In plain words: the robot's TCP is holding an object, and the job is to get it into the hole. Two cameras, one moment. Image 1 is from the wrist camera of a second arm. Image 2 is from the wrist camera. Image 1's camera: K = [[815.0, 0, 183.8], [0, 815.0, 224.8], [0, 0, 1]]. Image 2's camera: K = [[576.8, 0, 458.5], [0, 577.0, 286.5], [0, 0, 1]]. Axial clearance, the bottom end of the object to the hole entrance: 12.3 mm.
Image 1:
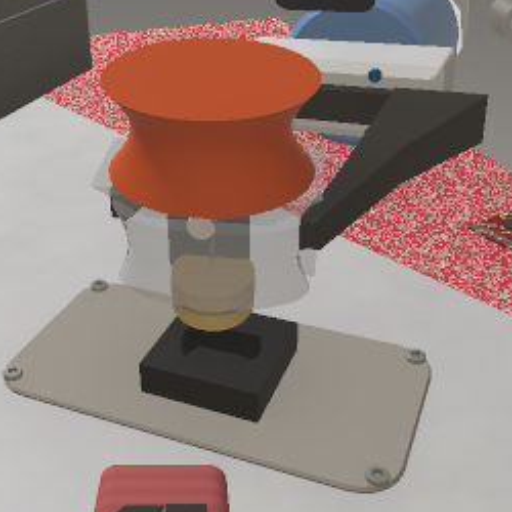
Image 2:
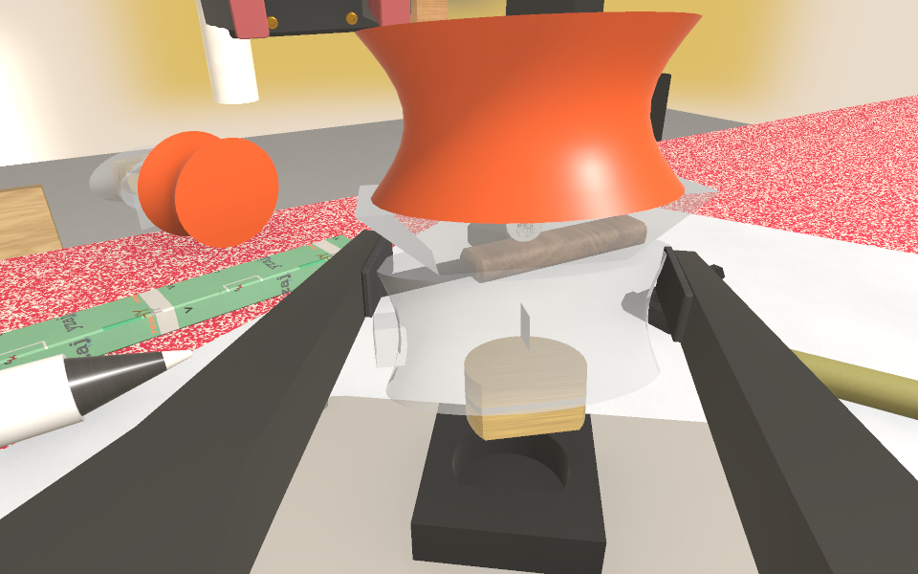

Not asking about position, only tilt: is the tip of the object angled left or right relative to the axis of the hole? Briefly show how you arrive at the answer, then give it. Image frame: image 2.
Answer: Tip at (524, 416)
50 mm back along its center line: (525, 155)
If it were straight, that would be at (540, 161)
The difference has a component of 15.9 px left
At about 6.32 px/mm, that's 15.9 / 6.32 = 2.5 mm
Its top leans asin(2.5 / 50) = 3° that way, so its tip points right
Final answer: Right

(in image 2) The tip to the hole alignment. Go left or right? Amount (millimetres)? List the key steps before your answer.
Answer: Tip at (524, 416), hole at (510, 462)
Gap along the axis ≈ 12.3 mm
Pushed straight in, it lands at (521, 463)
Its miss has a component of 11.3 px right
Scale that way ≈ 4.93 px/mm
Offset = 11.3 / 4.93 = 2.3 mm
Final answer: Left, 2.3 mm

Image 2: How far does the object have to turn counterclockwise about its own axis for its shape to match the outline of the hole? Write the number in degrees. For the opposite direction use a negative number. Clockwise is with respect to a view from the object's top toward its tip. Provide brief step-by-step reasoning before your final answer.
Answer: Across its tip, its midline runs from (470, 422) to (578, 410)
Matched to the hole, that would run from (469, 414) to (581, 418)
So it's rolled about 14° counterclockwise
Final answer: -14

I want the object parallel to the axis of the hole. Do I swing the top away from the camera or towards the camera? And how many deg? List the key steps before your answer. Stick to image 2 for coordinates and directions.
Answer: If it were straight, the object would be seen about 51° from end-on
It's seen about 56° from end-on
Its top leans 56 - 51 = 5° away from the camera, so its tip points towards the camera
Final answer: Towards, 5°

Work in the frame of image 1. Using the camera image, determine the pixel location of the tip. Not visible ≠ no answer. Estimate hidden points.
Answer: (213, 304)

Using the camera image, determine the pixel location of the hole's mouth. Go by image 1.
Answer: (221, 342)

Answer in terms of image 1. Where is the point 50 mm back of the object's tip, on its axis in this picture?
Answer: (210, 147)

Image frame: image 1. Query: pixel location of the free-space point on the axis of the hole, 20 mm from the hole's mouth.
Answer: (220, 283)

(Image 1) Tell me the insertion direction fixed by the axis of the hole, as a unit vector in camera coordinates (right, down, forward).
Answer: [0.03, 0.88, 0.47]

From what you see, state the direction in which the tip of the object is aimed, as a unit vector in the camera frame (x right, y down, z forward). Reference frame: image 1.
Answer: [0.03, 0.82, 0.57]

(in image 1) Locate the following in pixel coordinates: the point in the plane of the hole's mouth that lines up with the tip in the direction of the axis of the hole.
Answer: (213, 340)

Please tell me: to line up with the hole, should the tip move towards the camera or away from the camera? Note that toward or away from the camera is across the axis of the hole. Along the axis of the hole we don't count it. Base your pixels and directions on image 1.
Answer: Towards

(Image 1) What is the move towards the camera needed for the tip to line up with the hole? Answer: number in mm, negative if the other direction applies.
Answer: 1.0

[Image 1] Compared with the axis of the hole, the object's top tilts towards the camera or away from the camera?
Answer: Towards

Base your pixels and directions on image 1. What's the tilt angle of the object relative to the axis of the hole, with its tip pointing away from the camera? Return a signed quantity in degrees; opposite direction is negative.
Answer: 7
